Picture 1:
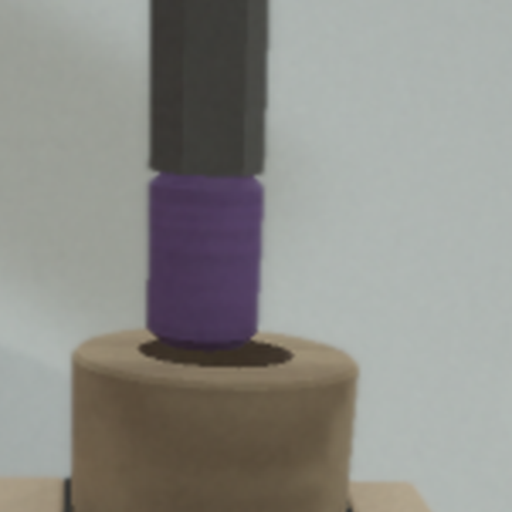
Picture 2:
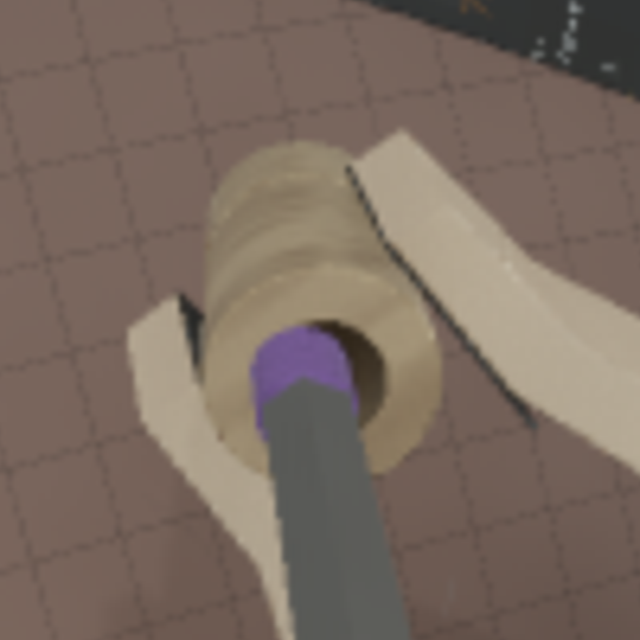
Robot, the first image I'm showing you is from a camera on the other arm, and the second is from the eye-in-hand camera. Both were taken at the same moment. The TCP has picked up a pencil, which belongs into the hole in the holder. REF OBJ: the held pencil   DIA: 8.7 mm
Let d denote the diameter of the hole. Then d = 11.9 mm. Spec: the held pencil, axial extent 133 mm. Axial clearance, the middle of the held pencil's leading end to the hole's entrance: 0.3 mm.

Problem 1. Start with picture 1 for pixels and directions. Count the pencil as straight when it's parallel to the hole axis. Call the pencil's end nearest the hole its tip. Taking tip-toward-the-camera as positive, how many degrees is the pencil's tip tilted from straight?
-3 degrees
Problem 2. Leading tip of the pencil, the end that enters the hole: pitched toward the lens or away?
Away
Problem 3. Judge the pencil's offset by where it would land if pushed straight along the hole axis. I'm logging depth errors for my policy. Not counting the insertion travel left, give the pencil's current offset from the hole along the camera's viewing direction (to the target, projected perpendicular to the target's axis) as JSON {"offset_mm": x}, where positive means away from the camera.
{"offset_mm": 2}
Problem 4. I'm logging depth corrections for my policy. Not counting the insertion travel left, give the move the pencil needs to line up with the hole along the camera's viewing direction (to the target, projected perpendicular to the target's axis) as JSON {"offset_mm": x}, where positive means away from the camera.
{"offset_mm": -2}
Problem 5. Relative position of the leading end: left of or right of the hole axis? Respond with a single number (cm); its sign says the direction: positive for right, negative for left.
-0.1
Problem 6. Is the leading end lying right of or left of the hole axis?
left
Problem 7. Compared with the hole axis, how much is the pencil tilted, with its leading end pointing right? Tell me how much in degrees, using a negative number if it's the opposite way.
0
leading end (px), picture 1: [201, 340]
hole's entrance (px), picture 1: [215, 351]
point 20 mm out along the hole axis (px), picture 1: [223, 88]
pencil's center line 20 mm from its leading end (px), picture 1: [208, 84]
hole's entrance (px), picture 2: [322, 381]
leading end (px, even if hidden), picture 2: [298, 368]
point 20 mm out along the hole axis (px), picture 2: [333, 456]
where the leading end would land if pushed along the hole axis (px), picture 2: [298, 367]
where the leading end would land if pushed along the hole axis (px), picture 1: [201, 344]
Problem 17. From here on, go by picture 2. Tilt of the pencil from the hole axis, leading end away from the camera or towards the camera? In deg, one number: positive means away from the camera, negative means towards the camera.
-3
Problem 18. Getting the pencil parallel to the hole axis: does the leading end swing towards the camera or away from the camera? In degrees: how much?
away, 3 degrees
